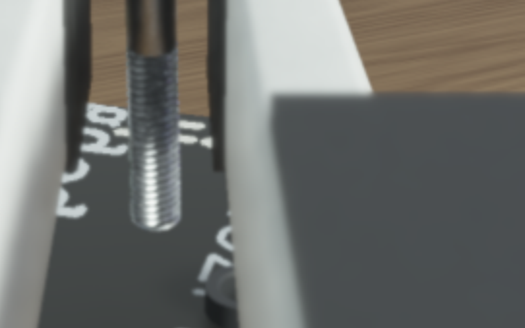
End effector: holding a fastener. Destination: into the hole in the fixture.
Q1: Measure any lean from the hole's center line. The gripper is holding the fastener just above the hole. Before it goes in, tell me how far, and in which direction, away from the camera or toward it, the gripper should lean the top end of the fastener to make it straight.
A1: 7 degrees, away from the camera

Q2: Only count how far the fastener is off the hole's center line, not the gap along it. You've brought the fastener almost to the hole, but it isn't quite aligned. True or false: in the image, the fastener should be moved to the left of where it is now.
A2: False

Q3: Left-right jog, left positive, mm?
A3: -11 mm

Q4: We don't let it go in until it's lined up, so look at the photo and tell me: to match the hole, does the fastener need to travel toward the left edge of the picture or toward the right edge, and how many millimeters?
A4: Toward the right edge, 11 mm

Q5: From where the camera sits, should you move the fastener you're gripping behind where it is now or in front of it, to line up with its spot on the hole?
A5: In front

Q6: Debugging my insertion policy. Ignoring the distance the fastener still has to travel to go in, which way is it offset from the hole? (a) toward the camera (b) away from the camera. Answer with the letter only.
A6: b

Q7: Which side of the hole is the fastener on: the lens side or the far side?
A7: the far side
